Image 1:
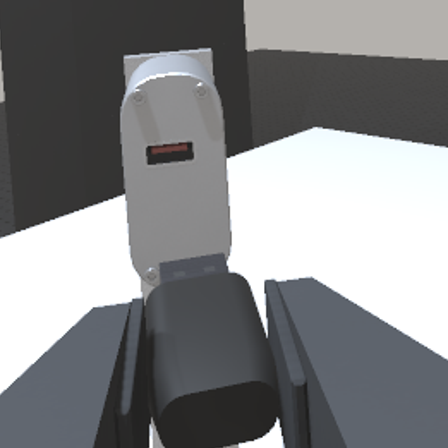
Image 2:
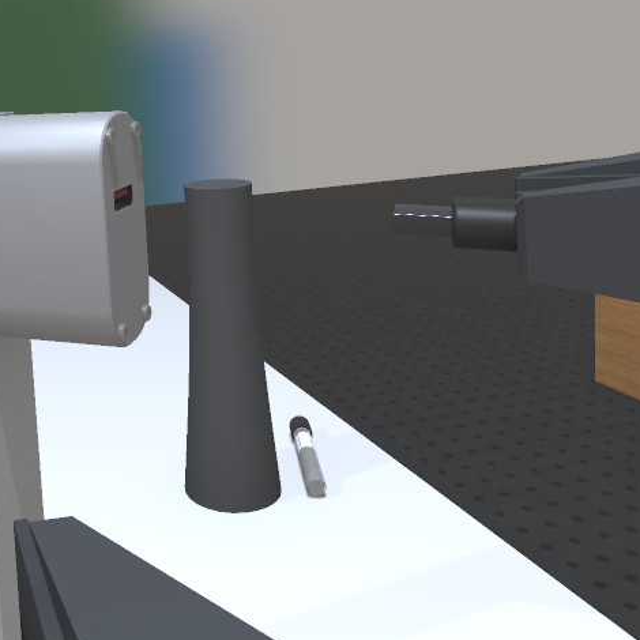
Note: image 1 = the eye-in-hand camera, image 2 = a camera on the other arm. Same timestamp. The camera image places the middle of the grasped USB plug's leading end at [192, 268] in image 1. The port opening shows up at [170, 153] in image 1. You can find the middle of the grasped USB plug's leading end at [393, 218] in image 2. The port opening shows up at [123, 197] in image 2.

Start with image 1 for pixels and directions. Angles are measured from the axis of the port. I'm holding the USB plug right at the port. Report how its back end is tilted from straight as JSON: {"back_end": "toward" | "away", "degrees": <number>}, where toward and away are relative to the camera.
{"back_end": "away", "degrees": 3}
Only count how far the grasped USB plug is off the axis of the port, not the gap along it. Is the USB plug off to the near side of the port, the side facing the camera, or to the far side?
far
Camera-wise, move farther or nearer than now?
Nearer
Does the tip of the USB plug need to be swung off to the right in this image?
Yes.
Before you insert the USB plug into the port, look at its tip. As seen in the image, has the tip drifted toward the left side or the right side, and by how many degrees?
The left side, 2 degrees
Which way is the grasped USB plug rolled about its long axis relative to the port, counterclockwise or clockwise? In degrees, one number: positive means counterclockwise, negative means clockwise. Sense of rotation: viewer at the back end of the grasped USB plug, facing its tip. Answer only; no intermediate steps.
0
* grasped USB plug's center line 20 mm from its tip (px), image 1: [203, 328]
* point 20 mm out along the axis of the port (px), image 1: [170, 175]
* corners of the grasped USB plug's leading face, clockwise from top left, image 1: [158, 262], [224, 251], [225, 274], [160, 285]
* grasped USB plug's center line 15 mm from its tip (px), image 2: [467, 222]
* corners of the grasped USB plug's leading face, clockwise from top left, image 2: [395, 203], [394, 222], [392, 233], [392, 213]
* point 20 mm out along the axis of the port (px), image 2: [200, 198]
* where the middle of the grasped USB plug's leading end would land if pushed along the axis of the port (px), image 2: [129, 213]
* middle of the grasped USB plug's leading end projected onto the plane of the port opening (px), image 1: [183, 168]
